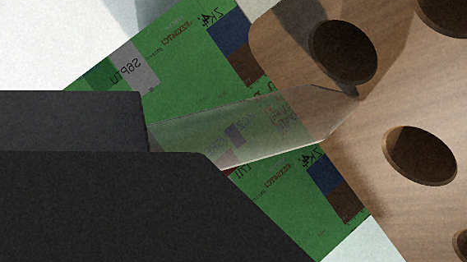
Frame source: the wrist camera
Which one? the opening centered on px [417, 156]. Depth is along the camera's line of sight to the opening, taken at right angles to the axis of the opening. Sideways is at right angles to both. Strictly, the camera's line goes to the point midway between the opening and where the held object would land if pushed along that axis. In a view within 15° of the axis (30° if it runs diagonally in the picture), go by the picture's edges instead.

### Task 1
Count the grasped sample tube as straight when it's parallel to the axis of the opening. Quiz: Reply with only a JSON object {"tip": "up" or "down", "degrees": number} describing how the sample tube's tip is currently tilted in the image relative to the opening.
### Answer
{"tip": "down", "degrees": 20}

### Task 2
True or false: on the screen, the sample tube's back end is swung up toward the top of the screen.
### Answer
True

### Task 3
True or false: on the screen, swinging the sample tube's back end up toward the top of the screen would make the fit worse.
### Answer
True

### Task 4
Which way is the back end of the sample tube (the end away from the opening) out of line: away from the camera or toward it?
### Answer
Toward it

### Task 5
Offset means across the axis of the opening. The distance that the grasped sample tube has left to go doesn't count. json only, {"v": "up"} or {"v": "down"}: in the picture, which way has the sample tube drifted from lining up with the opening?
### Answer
{"v": "up"}
